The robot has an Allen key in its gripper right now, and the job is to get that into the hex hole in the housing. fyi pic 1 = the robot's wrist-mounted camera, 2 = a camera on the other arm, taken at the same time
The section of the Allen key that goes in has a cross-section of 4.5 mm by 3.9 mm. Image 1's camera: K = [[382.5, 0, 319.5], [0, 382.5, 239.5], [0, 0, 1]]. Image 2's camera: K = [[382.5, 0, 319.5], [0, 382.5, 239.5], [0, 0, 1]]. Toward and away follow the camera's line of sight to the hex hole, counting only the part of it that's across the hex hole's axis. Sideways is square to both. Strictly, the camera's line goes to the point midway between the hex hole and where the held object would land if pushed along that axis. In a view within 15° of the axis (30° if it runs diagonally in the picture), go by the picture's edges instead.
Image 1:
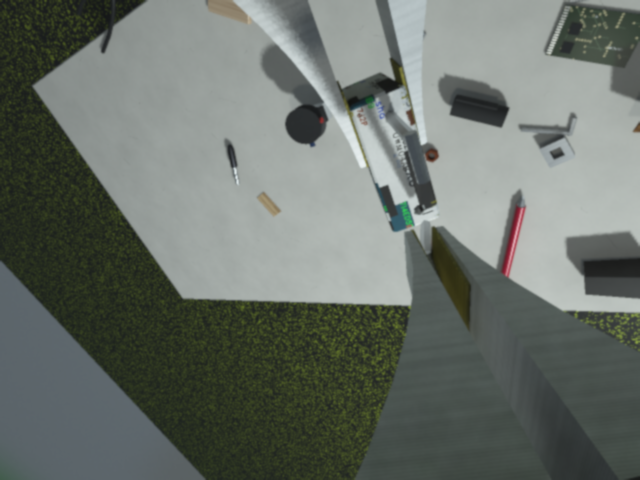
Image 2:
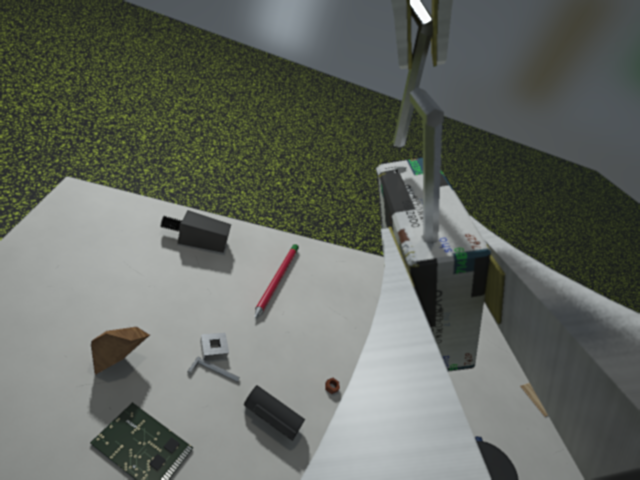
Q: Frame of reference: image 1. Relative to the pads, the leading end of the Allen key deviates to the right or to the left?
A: right
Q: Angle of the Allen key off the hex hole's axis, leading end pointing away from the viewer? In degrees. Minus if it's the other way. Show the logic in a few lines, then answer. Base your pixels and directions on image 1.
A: Leading end at [425, 224]
30 mm back along its center line: [426, 247]
If it were straight, that would be at [447, 261]
The difference has a component of 19.7 px toward the viewer
At about 2.35 px/mm, that's 19.7 / 2.35 = 8.4 mm
Its tail end leans asin(8.4 / 30) = 16° that way, so its leading end points away from the viewer
=> 16
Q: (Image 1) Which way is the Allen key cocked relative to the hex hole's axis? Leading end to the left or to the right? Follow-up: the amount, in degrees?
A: right, 7°
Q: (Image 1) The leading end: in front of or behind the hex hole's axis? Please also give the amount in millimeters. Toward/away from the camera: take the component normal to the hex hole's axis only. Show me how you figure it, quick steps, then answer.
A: Image 1: leading end at [425, 224], hex hole at [419, 209]
Image 2: leading end at [398, 144], hex hole at [400, 169]
Let g be the gap along the axis, d the offset away from image 1's camera, and s the offset to the right in image 1
s ≈ -0.8 mm
In image 1 it looks 6.9 mm out along the axis: 0.47 g + 0.88 d = 6.9
In image 2 it looks 9.4 mm out along the axis: 0.88 g + 0.44 d - 0.18 s = 9.4
Solving: g = 9.0 mm, d = 3.0 mm
=> behind, 3.0 mm
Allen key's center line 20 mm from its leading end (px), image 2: [410, 94]
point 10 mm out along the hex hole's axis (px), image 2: [399, 145]
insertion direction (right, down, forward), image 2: [0.16, 0.78, 0.60]
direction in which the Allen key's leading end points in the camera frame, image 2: [-0.03, 0.62, 0.78]
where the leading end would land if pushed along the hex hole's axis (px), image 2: [399, 165]
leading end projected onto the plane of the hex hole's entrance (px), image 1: [420, 215]
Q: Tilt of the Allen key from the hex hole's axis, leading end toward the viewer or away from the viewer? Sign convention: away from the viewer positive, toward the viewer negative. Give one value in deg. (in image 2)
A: 13
